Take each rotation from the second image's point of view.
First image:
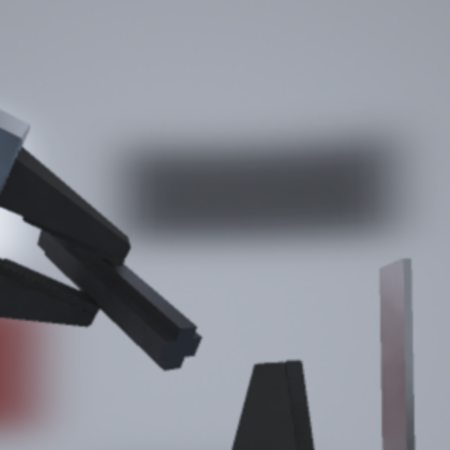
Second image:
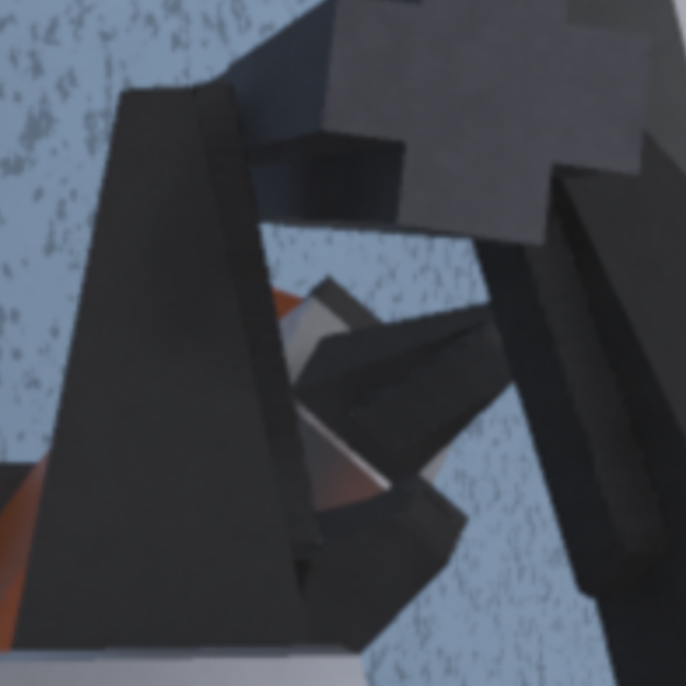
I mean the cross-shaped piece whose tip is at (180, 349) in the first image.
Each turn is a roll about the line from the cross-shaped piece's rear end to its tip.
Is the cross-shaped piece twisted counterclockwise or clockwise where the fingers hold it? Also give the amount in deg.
11° clockwise
